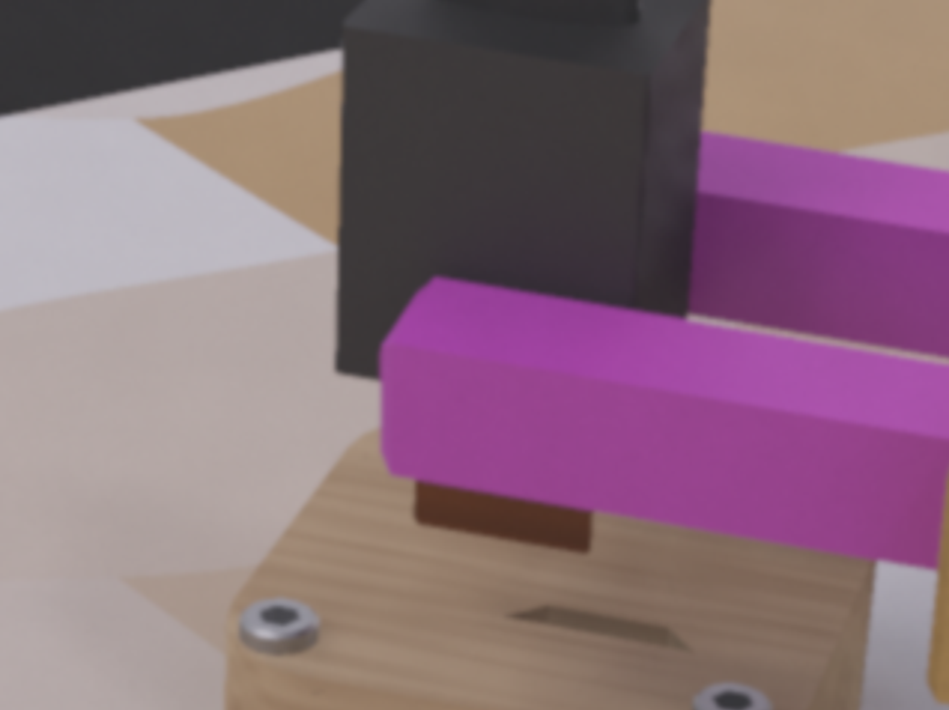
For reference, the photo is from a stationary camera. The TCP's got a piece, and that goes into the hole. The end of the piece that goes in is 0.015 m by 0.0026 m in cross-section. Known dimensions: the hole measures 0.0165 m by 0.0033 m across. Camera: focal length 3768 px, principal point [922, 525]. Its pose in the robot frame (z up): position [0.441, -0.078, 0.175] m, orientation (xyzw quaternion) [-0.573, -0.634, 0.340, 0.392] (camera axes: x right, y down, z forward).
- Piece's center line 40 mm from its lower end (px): [528, 77]
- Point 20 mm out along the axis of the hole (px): [620, 412]
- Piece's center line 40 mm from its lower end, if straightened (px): [535, 75]
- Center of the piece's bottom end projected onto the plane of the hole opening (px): [499, 638]
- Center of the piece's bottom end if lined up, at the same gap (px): [611, 521]
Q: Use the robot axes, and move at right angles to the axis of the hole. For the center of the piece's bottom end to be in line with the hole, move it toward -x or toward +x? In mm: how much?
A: -x, 4 mm
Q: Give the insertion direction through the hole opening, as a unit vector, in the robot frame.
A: [0.00, 0.00, -1.00]
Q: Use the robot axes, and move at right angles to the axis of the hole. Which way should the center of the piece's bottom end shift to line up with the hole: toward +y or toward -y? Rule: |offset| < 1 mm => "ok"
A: +y
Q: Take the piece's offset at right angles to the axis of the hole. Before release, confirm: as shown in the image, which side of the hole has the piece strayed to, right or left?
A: Left
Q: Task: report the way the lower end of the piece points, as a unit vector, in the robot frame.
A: [-0.02, 0.01, -1.00]
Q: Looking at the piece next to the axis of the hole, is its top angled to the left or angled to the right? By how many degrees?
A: Left, 1°
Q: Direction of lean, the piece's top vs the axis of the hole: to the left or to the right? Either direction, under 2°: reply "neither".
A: neither
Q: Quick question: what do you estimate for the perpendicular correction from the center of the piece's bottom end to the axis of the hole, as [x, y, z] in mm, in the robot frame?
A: [-4.1, 8.3, 0.0]
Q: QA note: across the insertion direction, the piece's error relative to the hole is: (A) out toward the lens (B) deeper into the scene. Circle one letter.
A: A
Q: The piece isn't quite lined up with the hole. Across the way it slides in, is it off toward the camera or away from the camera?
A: toward
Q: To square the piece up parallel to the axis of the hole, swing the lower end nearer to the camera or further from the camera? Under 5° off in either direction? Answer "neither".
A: neither
